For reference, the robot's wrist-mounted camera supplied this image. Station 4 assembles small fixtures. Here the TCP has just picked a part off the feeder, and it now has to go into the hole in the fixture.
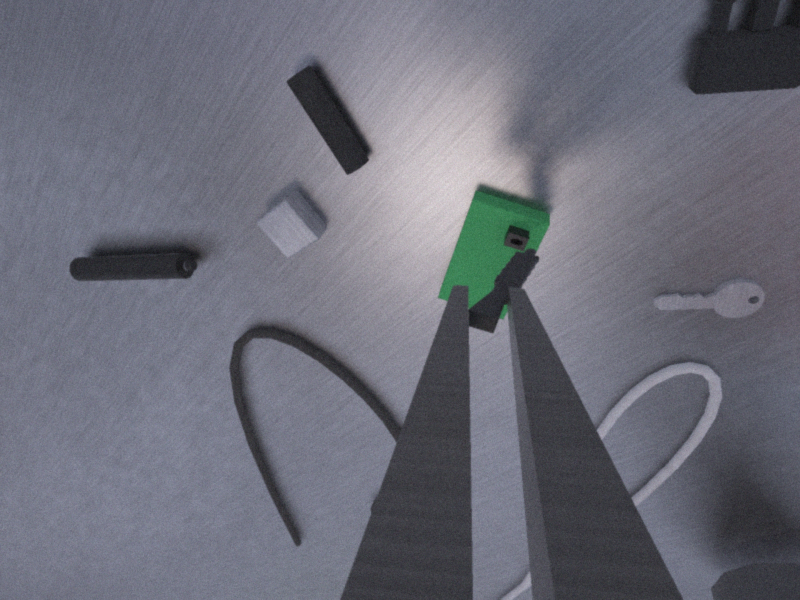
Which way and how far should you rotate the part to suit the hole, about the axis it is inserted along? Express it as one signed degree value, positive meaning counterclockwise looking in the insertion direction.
-14°
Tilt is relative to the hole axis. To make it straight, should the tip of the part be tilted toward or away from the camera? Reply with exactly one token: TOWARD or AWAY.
TOWARD
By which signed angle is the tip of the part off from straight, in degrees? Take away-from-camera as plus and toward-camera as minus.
+7°
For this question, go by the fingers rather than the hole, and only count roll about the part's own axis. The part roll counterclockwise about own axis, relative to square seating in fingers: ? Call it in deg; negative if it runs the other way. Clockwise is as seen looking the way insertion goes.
-1
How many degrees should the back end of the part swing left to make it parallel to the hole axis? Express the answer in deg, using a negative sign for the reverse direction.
-14
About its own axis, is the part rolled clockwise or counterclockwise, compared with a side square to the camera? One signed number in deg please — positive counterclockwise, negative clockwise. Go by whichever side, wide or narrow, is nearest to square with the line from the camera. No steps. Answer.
24
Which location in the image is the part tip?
(531, 250)
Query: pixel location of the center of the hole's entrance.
(516, 242)
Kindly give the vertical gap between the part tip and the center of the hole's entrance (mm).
5.8 mm
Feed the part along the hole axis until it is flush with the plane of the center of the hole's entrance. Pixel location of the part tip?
(531, 243)
